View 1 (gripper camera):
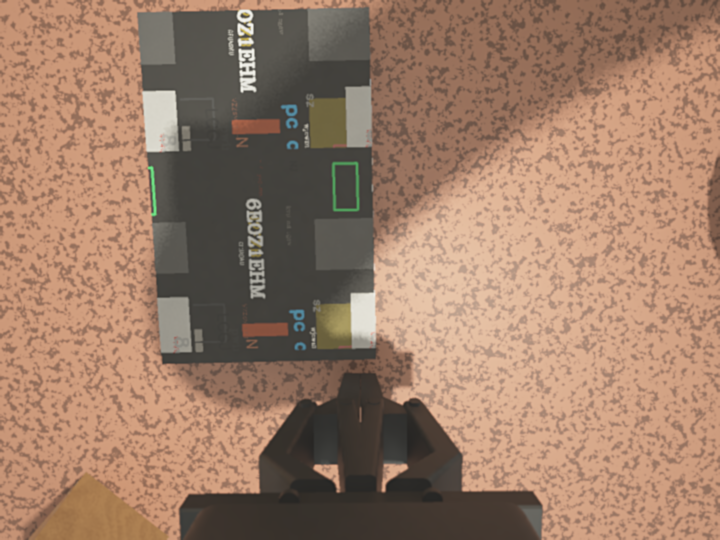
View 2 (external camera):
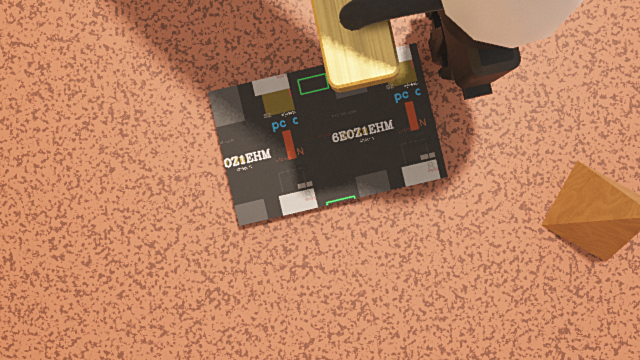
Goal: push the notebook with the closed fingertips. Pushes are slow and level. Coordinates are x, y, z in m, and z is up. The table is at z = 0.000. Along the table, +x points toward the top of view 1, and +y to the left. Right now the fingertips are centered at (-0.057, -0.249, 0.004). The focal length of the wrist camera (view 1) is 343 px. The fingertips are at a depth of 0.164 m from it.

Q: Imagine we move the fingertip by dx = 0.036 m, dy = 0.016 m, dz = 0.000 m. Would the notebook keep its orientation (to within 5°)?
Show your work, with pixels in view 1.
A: The push goes from (360, 392) to (325, 319).
In view 1, it goes mostly up.
The center of mass is at (265, 195).
The push's line passes through the center of mass.
Pushing up, through the center of mass, slides it with almost no turn.
Answer: Yes
